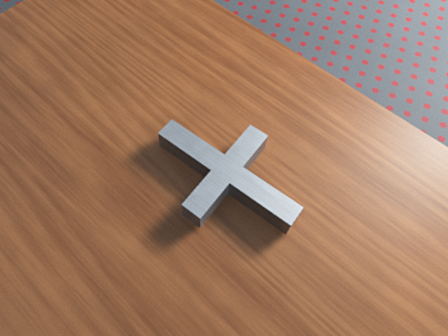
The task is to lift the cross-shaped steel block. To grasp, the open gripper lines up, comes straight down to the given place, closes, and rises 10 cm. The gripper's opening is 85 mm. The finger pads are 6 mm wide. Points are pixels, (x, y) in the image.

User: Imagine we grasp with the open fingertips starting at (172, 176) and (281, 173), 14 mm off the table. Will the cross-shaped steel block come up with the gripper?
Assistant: Yes
